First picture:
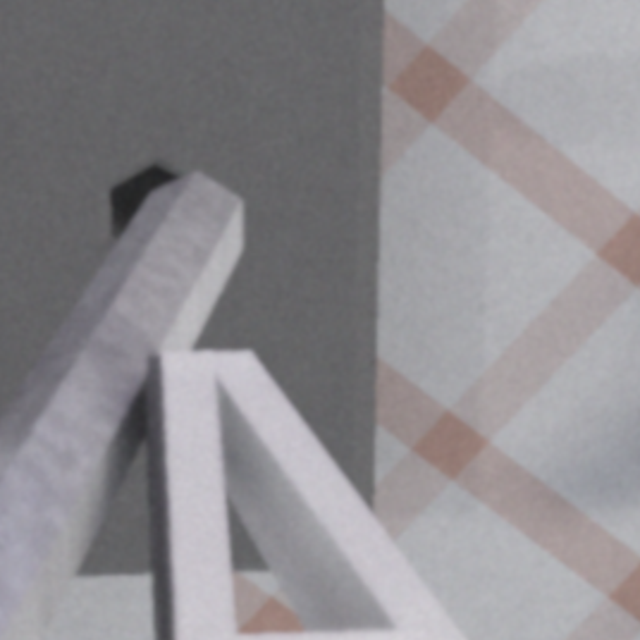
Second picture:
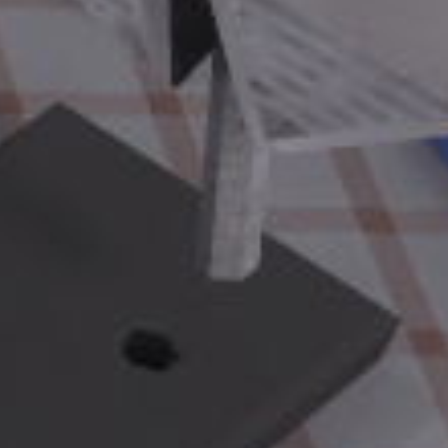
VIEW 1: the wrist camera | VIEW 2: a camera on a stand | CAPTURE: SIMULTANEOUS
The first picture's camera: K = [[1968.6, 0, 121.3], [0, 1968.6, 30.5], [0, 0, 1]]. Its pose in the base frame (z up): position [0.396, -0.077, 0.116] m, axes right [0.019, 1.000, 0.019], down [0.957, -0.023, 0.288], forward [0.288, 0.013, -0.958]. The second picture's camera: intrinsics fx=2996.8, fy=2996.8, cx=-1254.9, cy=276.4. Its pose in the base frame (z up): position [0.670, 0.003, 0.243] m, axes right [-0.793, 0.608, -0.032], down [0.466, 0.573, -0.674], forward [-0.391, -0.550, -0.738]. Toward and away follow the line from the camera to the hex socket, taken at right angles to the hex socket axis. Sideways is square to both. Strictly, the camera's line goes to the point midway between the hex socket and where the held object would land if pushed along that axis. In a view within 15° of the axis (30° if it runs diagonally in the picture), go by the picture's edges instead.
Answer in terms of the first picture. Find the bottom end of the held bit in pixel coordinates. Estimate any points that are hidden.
(198, 218)
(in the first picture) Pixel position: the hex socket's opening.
(155, 215)
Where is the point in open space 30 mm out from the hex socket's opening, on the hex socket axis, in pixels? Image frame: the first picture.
(179, 472)
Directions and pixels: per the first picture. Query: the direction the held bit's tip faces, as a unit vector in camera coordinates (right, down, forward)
[0.26, -0.29, 0.92]
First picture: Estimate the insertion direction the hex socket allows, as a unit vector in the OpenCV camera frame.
[-0.02, -0.29, 0.96]
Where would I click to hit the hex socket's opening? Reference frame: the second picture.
(150, 345)
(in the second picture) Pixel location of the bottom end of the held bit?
(226, 267)
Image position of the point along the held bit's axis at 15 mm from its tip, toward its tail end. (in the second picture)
(237, 142)
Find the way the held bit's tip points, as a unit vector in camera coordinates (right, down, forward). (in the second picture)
[0.20, 0.80, 0.56]
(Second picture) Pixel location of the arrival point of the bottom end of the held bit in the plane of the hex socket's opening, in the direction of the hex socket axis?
(191, 337)
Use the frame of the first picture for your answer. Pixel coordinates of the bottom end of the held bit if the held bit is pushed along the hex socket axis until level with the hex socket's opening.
(187, 148)
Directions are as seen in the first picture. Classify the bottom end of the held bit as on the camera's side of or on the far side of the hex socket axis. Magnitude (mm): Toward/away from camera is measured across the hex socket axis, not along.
camera's side, 3.9 mm
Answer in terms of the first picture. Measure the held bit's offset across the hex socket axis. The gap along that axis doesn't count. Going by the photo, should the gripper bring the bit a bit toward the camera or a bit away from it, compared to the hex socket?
A bit away from the camera, 3.9 mm.
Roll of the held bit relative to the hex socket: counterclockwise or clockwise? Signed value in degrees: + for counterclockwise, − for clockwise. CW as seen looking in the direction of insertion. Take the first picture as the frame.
0
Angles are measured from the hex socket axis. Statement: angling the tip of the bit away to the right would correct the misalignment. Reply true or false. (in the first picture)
false
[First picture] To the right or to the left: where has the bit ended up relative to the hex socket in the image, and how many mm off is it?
To the right, 2.4 mm
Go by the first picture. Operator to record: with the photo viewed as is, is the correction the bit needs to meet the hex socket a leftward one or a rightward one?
Leftward
